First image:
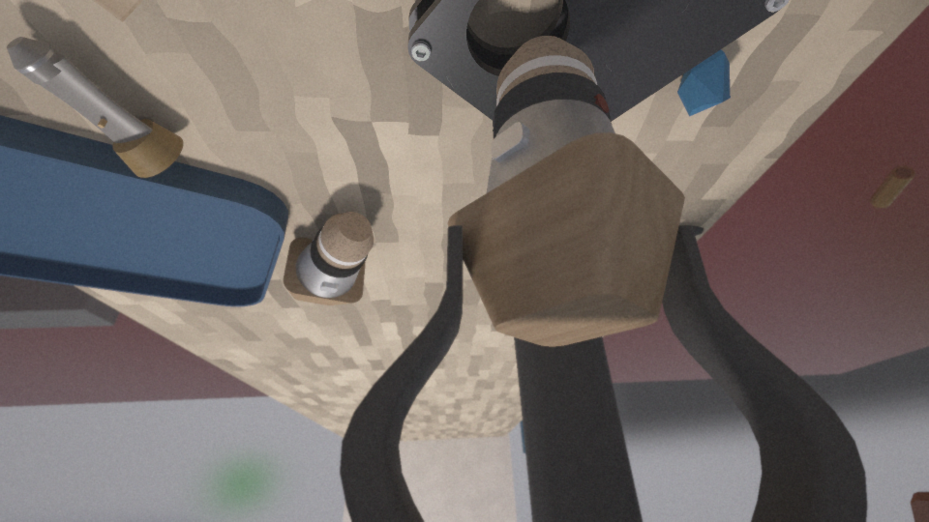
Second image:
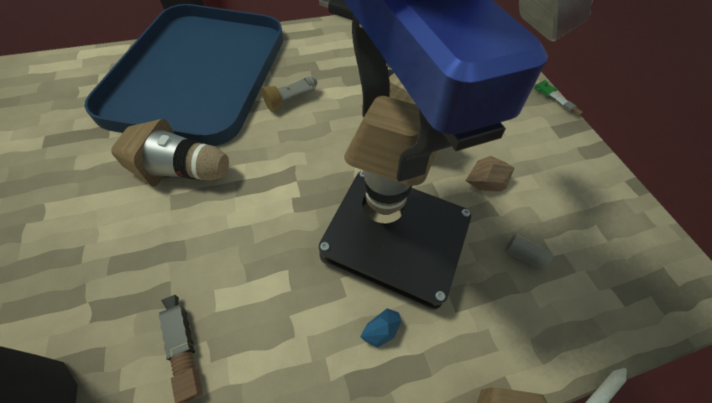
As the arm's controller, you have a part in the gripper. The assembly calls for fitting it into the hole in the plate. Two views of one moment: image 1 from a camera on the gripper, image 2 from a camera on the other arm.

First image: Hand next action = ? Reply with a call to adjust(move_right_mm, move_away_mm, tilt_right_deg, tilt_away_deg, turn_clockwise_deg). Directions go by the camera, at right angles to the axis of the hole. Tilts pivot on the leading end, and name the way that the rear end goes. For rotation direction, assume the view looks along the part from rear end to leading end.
adjust(-5.9, -5.1, 3, -1, 0)
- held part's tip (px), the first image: (541, 64)
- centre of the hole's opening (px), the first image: (517, 33)
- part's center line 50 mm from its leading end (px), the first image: (556, 182)
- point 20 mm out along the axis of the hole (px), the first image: (524, 69)
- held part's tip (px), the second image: (385, 204)
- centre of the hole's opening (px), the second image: (383, 204)
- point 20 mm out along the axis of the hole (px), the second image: (386, 191)
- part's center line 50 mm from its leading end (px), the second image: (390, 163)
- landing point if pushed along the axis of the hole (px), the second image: (383, 212)
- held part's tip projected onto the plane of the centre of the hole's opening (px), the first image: (537, 40)

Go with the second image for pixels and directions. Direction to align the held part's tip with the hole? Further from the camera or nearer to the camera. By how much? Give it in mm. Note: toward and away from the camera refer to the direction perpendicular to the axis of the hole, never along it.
further, 8 mm
